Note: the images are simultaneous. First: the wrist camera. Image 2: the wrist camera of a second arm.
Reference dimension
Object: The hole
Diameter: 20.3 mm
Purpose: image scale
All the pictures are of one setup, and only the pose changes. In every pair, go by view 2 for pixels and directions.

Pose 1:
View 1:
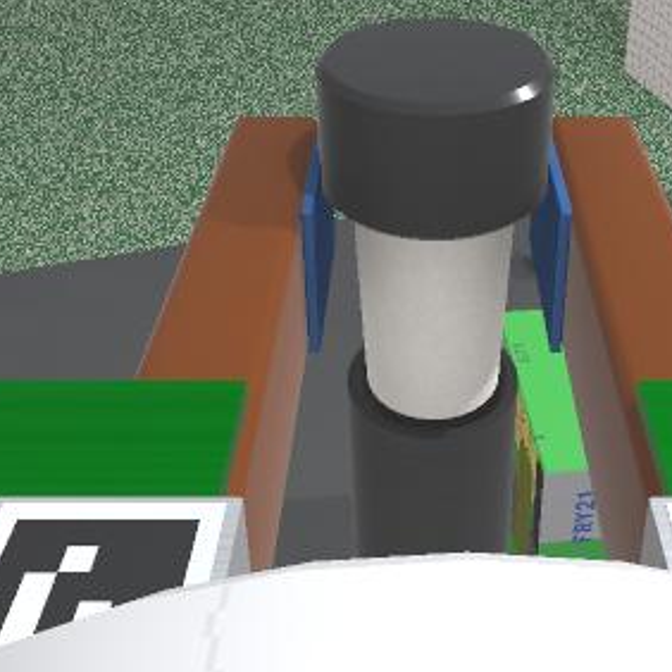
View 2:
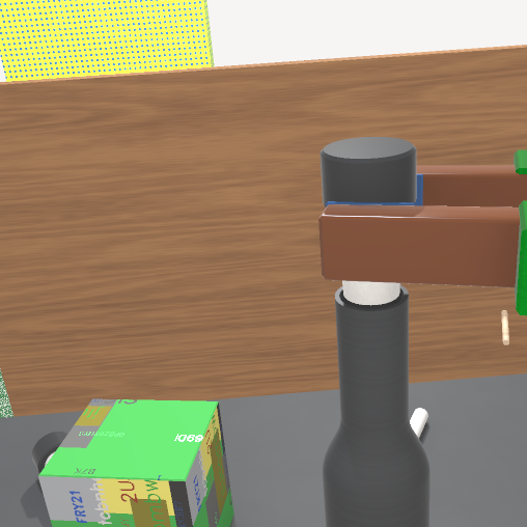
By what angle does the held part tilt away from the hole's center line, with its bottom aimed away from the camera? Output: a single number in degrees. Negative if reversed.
0.0

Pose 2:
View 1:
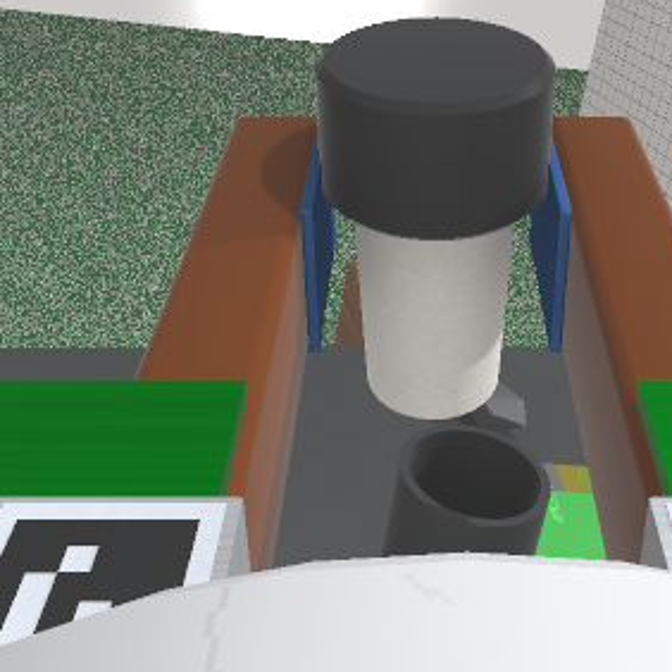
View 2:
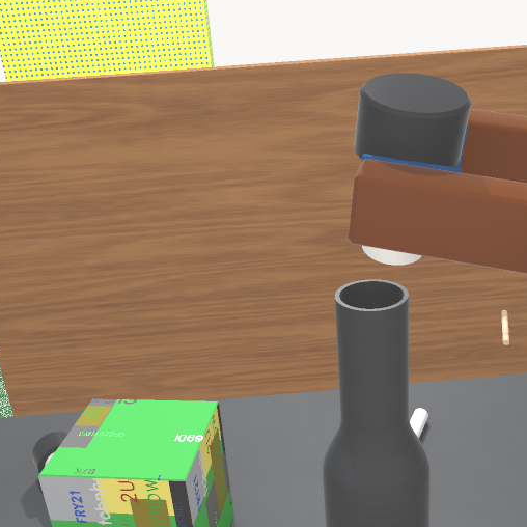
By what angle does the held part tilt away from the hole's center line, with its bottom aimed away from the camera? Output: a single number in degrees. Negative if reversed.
11.7

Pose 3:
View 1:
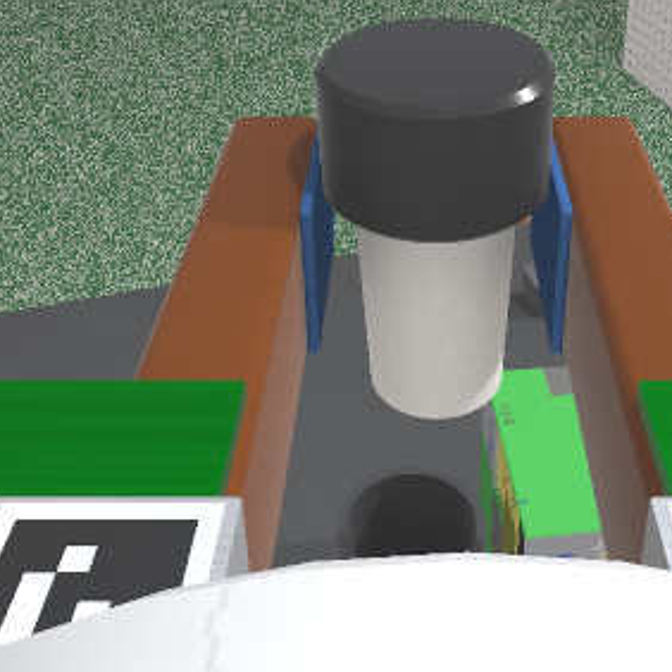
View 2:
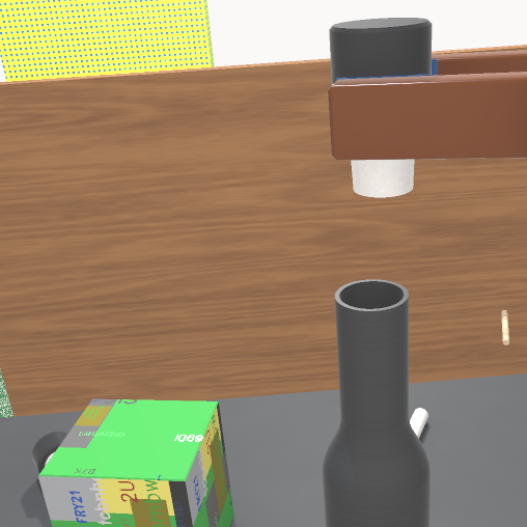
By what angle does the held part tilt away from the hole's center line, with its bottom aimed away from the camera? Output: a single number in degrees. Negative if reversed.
0.7

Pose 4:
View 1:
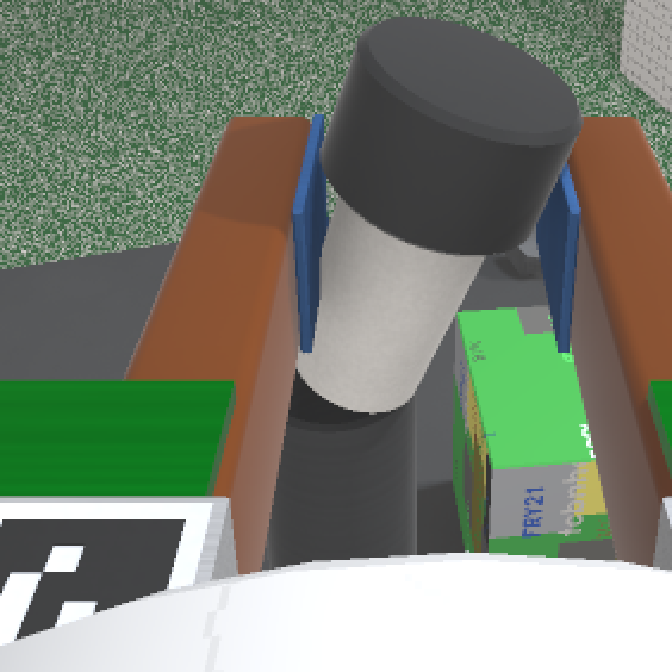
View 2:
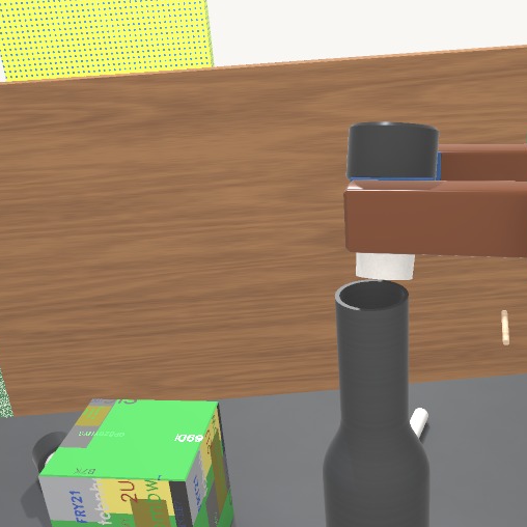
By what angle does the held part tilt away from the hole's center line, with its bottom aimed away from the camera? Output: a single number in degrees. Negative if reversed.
-18.3
